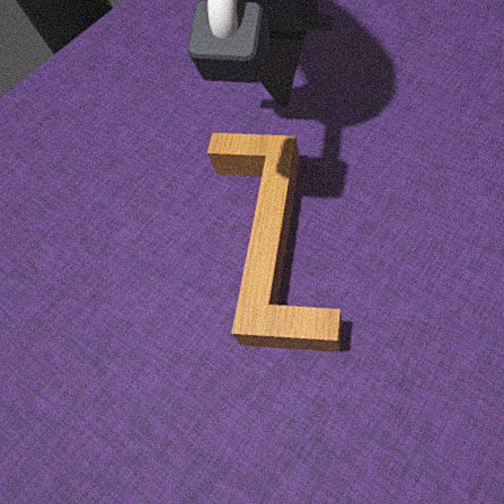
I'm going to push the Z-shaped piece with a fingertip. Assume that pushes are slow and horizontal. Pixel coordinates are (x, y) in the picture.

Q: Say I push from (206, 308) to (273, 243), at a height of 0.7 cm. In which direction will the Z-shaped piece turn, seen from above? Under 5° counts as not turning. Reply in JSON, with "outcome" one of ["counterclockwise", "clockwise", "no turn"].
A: {"outcome": "counterclockwise"}
